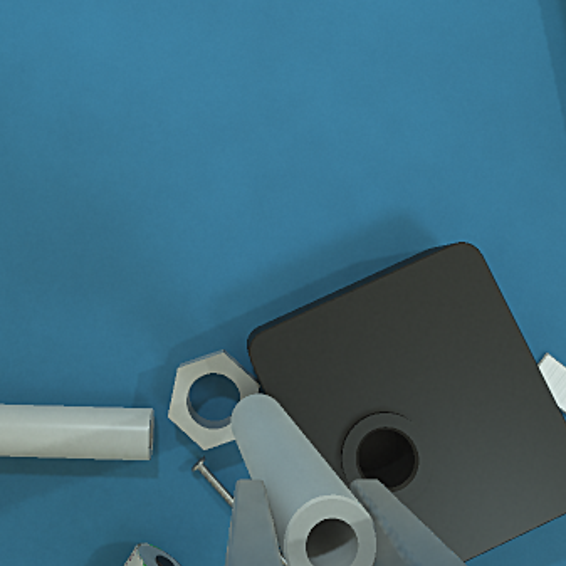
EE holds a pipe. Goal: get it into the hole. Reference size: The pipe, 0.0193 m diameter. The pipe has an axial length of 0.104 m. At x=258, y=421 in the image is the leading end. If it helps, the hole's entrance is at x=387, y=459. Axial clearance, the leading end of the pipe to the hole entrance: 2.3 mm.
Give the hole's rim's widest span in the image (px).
59 px
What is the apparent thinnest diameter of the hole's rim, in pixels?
56 px
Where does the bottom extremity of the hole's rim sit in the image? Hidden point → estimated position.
x=388, y=489
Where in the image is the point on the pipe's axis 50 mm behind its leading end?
x=283, y=464
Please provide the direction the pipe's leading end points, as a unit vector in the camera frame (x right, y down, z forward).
[-0.09, 0.08, 0.99]
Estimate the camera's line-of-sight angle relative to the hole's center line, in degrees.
18°
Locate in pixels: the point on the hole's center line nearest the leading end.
x=388, y=461
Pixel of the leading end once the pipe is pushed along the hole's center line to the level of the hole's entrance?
x=257, y=420
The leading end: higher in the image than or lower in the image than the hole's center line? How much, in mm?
Higher, 13.0 mm
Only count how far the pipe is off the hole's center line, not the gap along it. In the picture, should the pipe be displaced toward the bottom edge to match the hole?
Yes
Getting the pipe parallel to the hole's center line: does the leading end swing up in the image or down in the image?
Down
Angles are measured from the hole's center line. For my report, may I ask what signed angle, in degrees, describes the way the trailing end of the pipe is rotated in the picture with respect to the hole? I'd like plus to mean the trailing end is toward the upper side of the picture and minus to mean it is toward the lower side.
-3°
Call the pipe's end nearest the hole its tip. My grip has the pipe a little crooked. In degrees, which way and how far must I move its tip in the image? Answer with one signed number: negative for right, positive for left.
-6°
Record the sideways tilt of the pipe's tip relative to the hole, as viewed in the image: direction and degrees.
Left, 6°
